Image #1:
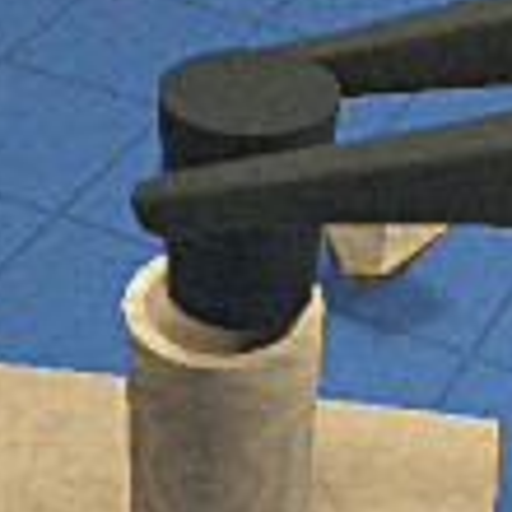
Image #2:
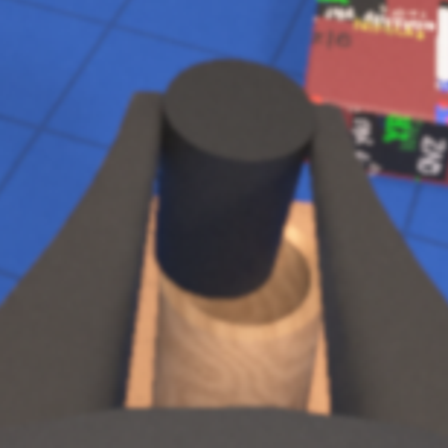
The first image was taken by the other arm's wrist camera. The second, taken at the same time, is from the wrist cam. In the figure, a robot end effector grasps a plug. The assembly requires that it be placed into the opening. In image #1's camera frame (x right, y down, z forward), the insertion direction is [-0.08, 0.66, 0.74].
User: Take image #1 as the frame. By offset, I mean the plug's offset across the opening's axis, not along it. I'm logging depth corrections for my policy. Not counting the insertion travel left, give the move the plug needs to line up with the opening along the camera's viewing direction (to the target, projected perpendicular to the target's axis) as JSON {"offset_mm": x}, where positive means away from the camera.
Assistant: {"offset_mm": 4.6}
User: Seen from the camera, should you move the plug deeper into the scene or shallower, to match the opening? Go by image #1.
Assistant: Deeper
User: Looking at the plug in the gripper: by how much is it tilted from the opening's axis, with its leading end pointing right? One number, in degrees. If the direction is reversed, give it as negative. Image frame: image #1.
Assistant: -0.5
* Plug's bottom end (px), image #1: (240, 286)
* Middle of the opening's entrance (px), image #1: (223, 303)
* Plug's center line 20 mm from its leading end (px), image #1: (247, 123)
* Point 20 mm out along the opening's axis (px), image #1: (227, 153)
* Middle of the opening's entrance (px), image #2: (243, 272)
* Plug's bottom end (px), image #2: (214, 252)
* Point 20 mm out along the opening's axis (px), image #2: (257, 157)
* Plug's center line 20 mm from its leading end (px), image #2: (235, 132)
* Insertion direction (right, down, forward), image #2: [-0.06, 0.83, 0.56]
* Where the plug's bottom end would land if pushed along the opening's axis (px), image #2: (211, 285)
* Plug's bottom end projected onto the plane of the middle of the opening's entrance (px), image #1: (239, 330)
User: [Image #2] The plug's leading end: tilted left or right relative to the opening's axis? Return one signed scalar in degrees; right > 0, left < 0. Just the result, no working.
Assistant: -3.3
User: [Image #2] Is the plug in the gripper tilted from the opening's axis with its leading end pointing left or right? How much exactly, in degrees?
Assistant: Left, 3.3 degrees
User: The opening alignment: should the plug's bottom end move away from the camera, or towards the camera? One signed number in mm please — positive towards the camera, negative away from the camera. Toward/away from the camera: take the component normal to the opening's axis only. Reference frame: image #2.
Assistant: -2.8
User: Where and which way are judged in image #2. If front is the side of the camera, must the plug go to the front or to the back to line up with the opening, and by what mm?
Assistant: To the back, 2.8 mm.
